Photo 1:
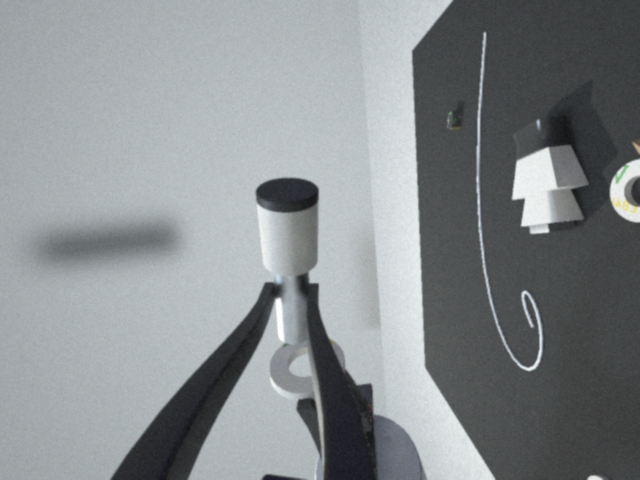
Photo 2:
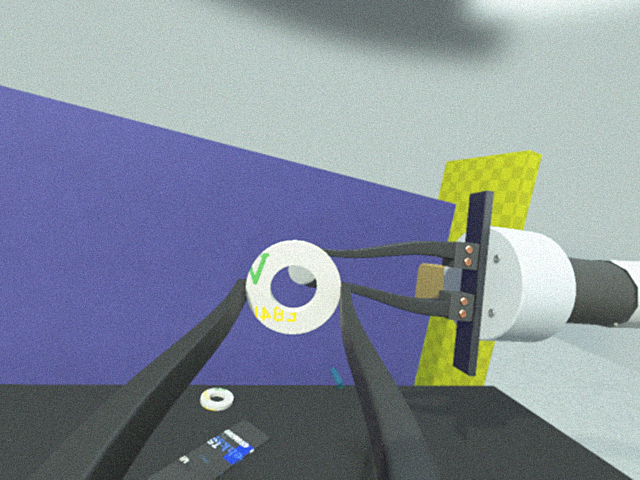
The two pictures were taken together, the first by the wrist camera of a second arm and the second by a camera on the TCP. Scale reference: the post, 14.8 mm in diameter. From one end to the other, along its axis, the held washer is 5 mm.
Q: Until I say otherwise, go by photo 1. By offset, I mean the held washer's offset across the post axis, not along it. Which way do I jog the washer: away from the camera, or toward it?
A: toward
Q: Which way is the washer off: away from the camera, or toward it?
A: away
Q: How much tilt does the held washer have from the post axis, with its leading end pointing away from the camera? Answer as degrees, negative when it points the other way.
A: +8
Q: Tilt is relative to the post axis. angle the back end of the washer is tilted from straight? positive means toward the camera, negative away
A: +8°
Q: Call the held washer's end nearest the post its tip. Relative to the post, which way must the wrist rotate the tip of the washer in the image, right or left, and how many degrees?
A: Right, 7 degrees
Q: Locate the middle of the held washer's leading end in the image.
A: [306, 361]
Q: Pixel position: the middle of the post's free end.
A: [294, 332]
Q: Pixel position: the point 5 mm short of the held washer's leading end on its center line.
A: [307, 368]
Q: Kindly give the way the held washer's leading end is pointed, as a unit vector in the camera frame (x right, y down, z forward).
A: [-0.11, -0.90, -0.43]
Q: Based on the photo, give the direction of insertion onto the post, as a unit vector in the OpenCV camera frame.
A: [0.01, -0.84, -0.54]
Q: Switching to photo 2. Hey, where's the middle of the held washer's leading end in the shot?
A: [294, 285]
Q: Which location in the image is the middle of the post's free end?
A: [302, 269]
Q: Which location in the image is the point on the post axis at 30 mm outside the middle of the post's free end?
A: [297, 274]
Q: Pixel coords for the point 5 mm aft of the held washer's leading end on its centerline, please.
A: [294, 288]
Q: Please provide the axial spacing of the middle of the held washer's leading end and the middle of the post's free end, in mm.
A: 23.4 mm
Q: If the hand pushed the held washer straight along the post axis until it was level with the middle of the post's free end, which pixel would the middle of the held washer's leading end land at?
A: [298, 280]
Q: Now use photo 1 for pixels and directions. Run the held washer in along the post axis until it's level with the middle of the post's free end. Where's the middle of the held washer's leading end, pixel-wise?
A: [306, 329]
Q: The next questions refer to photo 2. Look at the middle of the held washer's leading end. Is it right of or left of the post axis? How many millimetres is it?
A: left, 2.1 mm
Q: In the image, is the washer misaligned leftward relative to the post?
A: Yes
